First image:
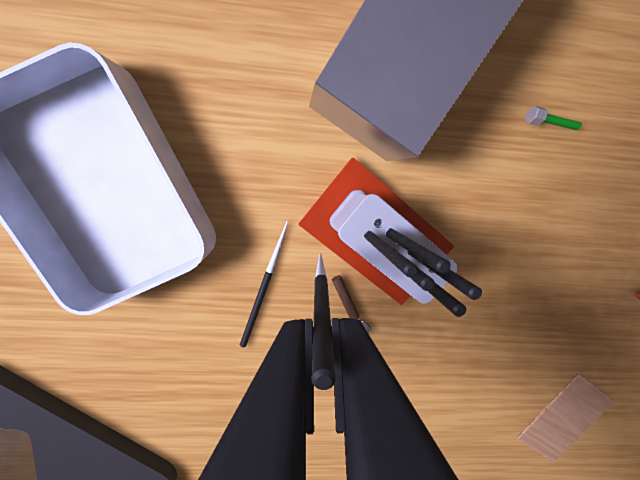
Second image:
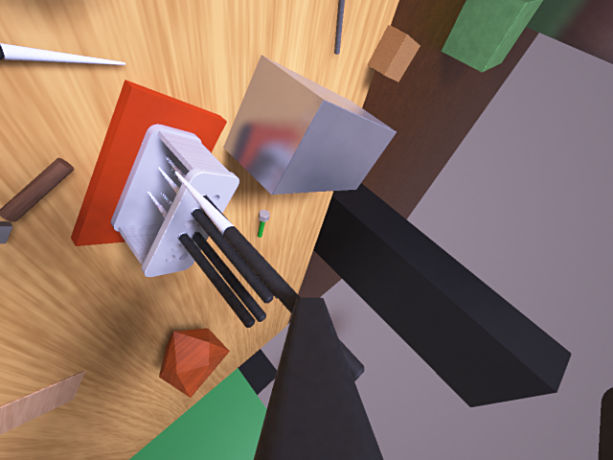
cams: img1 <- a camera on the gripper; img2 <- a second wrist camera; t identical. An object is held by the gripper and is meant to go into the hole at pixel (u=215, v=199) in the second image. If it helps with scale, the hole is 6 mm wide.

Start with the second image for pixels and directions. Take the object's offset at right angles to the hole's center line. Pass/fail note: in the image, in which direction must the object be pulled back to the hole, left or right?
Right
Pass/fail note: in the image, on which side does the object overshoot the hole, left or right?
Left
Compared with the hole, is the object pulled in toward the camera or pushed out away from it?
Pulled in
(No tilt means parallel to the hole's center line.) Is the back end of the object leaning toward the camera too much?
Yes
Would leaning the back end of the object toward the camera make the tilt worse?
Yes
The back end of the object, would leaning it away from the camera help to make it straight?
Yes
